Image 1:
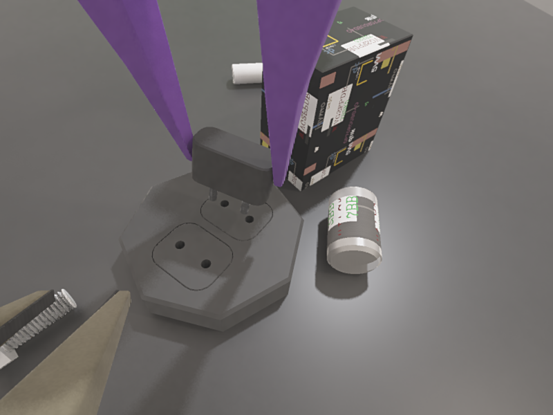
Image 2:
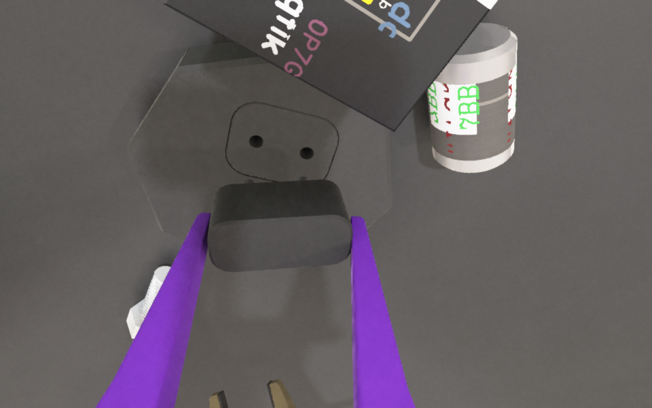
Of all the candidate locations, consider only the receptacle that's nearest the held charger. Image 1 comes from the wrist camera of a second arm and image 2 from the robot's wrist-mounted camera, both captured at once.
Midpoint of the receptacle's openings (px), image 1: (236, 211)
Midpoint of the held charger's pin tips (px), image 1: (228, 205)
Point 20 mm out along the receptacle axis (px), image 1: (235, 188)
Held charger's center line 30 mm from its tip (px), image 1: (234, 162)
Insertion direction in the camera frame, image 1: [-0.05, 0.61, 0.79]
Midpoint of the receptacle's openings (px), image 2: (281, 147)
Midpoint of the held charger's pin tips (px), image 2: (276, 182)
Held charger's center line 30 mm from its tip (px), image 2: (280, 227)
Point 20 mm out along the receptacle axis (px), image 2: (278, 179)
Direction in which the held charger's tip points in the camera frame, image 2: [-0.13, -0.49, 0.86]
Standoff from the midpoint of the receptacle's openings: 12.6 mm
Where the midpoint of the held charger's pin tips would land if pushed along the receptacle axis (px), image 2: (278, 163)
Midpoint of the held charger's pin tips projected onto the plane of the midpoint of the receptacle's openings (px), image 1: (229, 219)
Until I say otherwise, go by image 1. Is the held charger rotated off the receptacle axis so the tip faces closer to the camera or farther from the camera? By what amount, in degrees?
Closer, 5 degrees
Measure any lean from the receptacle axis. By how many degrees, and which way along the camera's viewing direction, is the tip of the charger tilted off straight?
5° toward the camera
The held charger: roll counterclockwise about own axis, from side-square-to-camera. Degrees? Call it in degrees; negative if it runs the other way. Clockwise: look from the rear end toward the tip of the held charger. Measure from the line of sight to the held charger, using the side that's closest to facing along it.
-19
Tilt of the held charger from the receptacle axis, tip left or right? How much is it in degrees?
Left, 9 degrees
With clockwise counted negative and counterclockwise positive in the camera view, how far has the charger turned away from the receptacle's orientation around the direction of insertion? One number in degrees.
+15°
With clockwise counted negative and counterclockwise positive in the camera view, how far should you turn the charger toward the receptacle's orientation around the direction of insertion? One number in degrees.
-15°
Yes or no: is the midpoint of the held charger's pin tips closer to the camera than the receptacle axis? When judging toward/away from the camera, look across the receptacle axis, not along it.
Yes
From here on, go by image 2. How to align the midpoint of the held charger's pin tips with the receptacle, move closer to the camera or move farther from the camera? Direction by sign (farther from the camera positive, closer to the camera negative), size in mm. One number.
-7.0
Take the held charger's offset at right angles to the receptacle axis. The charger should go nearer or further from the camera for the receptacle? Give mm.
Nearer, 7.0 mm.
